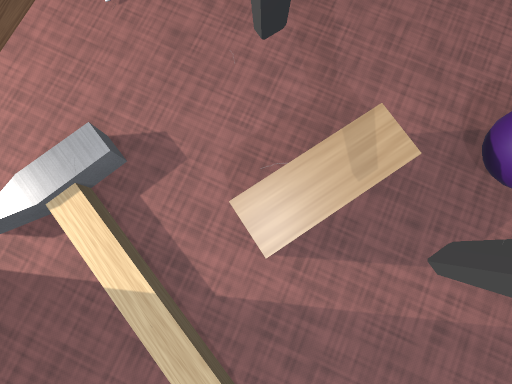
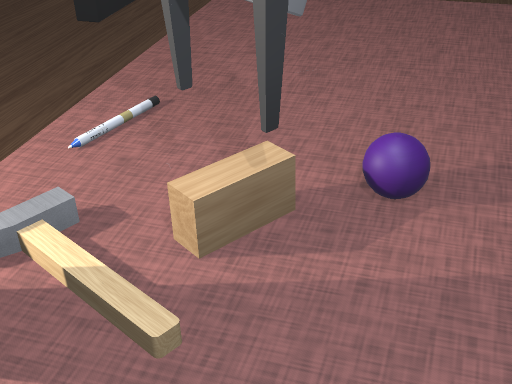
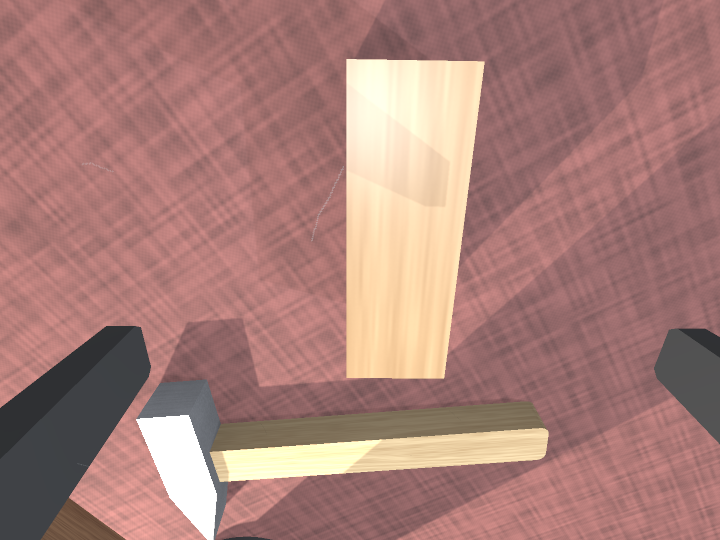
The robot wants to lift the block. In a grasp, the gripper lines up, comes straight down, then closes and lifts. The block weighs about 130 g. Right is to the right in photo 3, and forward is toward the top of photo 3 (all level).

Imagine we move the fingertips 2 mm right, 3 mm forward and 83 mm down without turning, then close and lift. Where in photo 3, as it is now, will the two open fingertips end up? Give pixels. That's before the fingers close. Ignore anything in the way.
(253, 211) and (519, 213)

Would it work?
Yes.

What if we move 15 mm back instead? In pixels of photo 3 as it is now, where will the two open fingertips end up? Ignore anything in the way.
(162, 407) and (638, 408)
